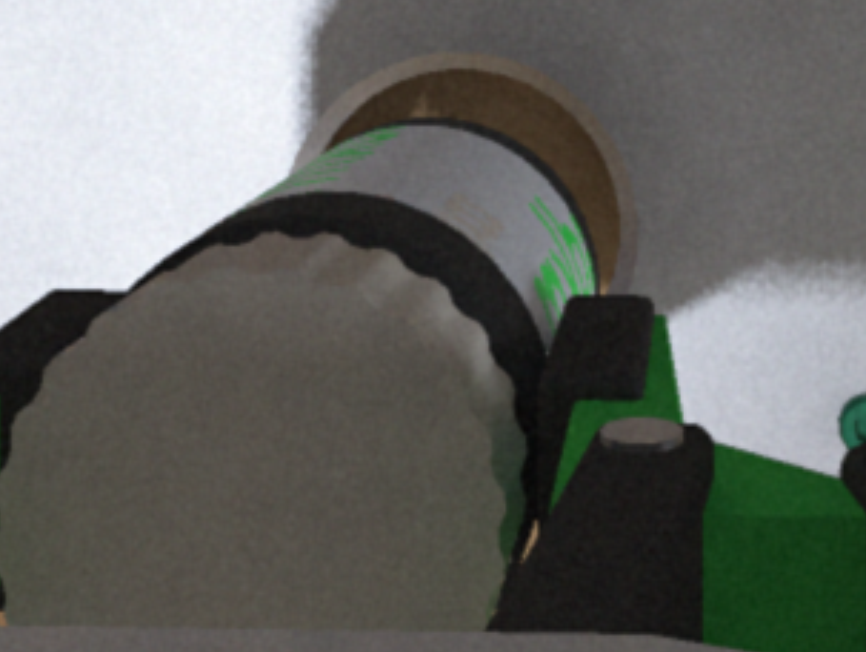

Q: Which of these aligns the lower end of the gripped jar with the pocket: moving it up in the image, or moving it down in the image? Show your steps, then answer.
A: Leading end at (433, 284), pocket at (458, 232)
Gap along the axis ≈ 17.0 mm
Pushed straight in, it lands at (457, 245)
Its miss has a component of 12.7 px down in the image
Scale that way ≈ 9.71 px/mm
Offset = 12.7 / 9.71 = 1.3 mm
Answer: Up
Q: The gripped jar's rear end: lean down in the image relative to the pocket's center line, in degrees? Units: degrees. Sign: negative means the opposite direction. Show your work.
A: Leading end at (433, 284)
50 mm back along its center line: (326, 425)
If it were straight, that would be at (328, 451)
The difference has a component of 25.8 px up in the image
At about 14.42 px/mm, that's 25.8 / 14.42 = 1.8 mm
Its rear end leans asin(1.8 / 50) = 2° that way, so its leading end points down in the image
Answer: -2
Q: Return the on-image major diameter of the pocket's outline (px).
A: 324 px
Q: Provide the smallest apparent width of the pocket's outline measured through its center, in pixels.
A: 318 px
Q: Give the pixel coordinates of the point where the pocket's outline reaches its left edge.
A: (298, 232)
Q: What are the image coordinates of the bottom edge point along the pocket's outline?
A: (457, 394)
